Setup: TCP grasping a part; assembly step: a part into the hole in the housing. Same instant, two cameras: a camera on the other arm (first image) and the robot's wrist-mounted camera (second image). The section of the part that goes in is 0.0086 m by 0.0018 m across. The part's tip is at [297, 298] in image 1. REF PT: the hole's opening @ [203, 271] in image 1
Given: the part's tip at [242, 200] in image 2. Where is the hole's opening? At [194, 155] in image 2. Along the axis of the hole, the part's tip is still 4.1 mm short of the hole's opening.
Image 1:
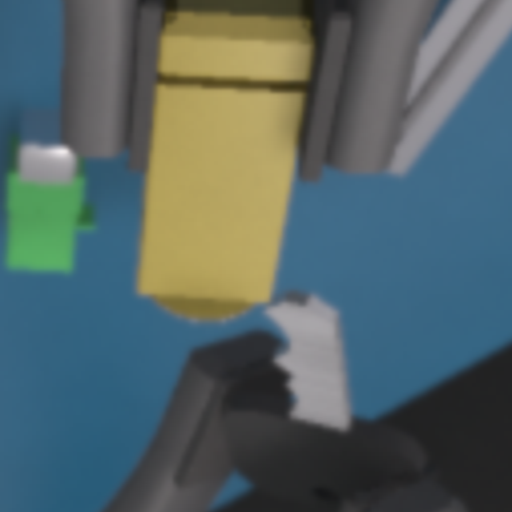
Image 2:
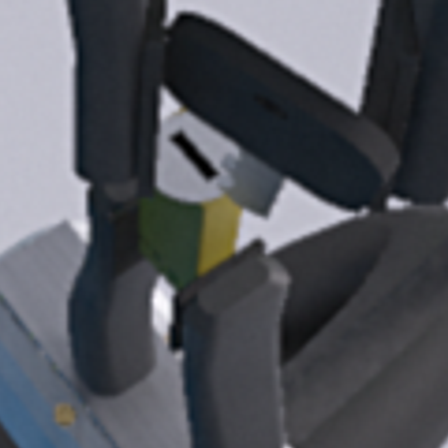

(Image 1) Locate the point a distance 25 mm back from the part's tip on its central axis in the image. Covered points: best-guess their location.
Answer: [314, 399]
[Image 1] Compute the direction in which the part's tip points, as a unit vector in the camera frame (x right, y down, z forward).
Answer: [-0.24, -0.56, -0.79]
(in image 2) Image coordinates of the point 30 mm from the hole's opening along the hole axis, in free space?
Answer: [205, 34]
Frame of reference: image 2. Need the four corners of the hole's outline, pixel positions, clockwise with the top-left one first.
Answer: [167, 137], [181, 129], [221, 174], [207, 183]
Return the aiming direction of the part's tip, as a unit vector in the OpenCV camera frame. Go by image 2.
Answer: [0.07, 0.19, 0.98]
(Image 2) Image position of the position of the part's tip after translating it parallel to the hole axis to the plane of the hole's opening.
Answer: [240, 214]
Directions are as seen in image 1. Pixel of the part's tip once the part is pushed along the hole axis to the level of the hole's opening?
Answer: [302, 274]
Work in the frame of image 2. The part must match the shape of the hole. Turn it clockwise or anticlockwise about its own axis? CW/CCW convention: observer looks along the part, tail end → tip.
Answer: clockwise
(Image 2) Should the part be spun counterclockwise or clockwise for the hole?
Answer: Clockwise
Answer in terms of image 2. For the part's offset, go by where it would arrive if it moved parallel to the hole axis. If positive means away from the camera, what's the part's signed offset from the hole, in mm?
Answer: -8 mm
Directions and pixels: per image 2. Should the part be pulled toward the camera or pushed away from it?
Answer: pushed
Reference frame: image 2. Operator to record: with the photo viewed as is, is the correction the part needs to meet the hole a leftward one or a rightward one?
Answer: Leftward
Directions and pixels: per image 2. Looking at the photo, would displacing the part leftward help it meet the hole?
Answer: Yes
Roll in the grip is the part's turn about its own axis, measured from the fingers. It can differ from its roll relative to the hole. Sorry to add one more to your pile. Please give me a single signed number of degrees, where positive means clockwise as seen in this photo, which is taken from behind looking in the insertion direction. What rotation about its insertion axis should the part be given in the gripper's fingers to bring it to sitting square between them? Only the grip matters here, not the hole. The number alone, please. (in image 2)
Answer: -31
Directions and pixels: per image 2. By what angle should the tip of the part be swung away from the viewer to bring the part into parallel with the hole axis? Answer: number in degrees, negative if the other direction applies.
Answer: -16
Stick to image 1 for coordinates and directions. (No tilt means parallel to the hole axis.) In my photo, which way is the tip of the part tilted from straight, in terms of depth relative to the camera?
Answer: Toward the camera
